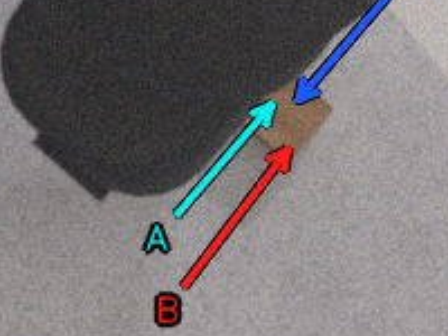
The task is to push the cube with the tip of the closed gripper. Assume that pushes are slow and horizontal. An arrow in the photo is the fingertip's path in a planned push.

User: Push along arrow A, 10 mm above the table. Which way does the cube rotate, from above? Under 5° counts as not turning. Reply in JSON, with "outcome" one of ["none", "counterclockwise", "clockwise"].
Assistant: {"outcome": "clockwise"}
